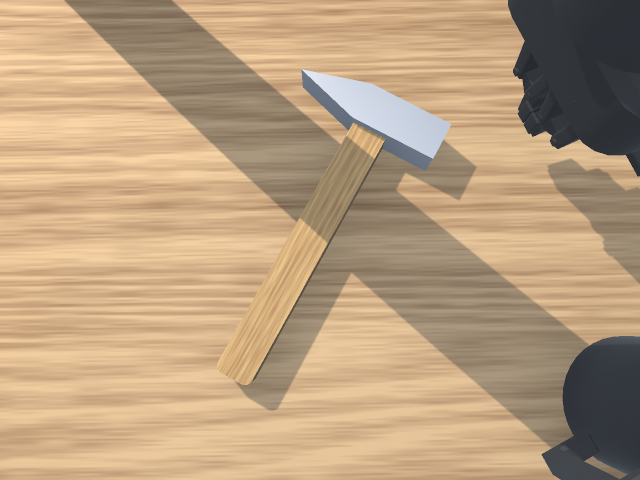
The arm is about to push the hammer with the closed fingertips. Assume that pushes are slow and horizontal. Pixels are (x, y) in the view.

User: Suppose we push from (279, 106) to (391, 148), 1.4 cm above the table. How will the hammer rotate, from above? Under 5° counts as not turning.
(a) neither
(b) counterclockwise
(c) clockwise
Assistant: b
